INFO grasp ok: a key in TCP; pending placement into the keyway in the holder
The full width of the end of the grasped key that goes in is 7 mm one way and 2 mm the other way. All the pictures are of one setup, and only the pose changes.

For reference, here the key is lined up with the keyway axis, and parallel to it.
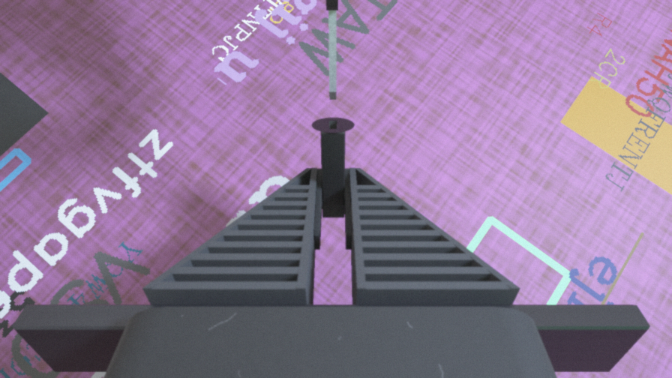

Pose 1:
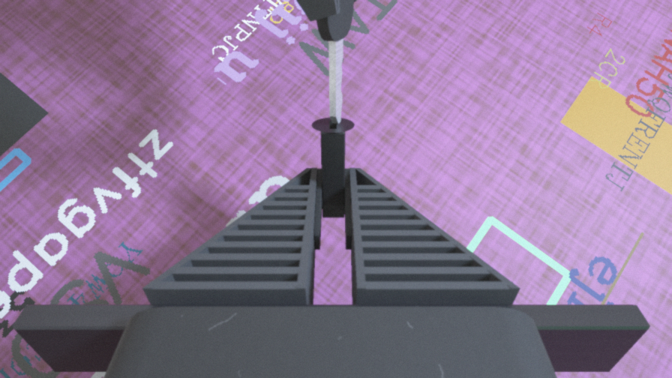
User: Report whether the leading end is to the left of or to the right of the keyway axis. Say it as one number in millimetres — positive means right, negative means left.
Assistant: 1
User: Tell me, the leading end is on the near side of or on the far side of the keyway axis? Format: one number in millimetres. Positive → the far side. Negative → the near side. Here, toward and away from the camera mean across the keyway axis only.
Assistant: 1
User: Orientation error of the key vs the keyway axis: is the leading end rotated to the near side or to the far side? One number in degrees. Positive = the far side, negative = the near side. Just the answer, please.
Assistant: 0
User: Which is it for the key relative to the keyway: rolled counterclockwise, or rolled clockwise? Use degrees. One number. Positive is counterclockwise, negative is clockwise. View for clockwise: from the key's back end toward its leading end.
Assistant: -18
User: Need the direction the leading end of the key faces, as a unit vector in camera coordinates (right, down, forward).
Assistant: [0.00, 0.87, 0.50]

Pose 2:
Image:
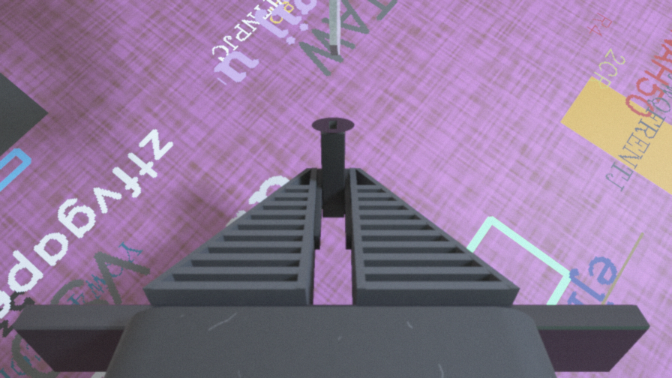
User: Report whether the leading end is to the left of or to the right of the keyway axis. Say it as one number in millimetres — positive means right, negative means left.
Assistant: 1
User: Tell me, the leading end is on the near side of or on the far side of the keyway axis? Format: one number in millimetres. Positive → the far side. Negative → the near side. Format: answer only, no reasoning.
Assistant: -5
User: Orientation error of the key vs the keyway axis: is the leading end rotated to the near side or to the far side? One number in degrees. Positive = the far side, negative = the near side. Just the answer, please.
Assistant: -2
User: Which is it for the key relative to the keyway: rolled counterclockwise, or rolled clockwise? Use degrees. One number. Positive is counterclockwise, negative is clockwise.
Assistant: -8
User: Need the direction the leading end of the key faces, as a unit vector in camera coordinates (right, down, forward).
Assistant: [0.00, 0.88, 0.47]

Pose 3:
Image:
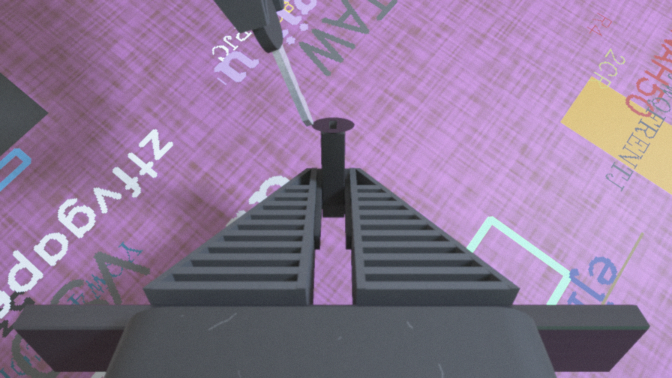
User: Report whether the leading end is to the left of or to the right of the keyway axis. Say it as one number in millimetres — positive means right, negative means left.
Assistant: -7
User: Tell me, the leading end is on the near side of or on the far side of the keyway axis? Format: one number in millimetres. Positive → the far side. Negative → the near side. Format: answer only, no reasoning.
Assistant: -1
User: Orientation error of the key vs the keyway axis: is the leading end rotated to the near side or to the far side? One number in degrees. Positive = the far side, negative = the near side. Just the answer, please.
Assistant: 4
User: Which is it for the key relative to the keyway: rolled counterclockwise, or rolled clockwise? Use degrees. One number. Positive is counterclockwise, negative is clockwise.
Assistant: 0
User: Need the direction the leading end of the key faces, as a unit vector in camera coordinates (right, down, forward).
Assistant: [0.34, 0.78, 0.53]

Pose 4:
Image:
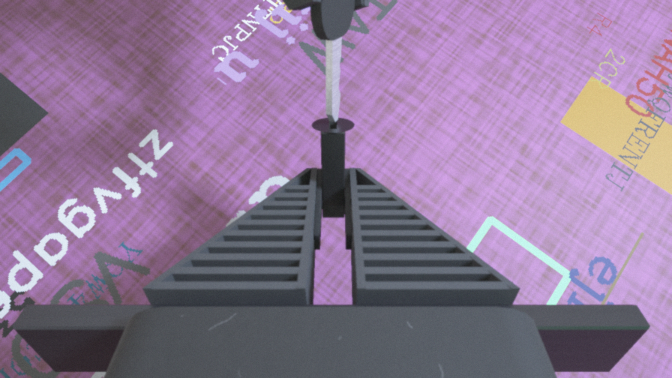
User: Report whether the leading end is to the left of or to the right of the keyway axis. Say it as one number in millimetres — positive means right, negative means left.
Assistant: 0
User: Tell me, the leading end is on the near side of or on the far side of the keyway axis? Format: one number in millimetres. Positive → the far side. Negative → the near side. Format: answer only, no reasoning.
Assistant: 1
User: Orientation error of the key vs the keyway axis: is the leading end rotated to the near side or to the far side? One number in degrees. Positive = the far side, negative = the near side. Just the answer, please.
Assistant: 2
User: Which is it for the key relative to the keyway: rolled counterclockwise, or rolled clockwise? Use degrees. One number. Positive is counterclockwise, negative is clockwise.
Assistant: -22
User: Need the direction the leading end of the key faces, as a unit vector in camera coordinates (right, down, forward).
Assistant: [-0.01, 0.85, 0.53]

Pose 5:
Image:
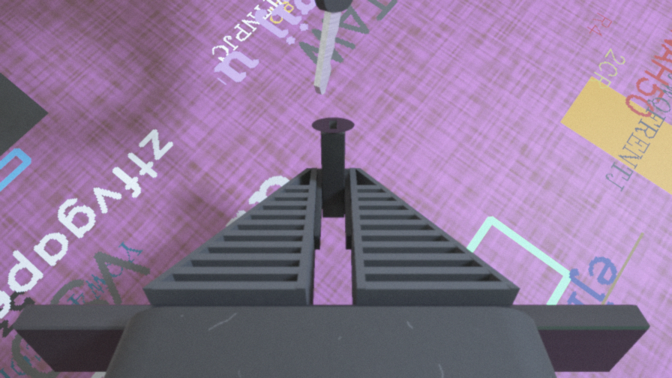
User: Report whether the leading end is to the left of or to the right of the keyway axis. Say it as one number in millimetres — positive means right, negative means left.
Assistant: -4
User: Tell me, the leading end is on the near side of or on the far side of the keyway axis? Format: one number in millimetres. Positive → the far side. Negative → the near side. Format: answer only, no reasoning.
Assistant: 8
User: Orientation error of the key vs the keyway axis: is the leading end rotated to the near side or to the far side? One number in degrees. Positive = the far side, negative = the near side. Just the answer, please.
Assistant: 4
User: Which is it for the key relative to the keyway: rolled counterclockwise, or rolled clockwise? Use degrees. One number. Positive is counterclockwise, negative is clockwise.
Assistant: -25
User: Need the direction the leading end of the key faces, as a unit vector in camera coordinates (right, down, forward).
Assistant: [-0.17, 0.82, 0.54]
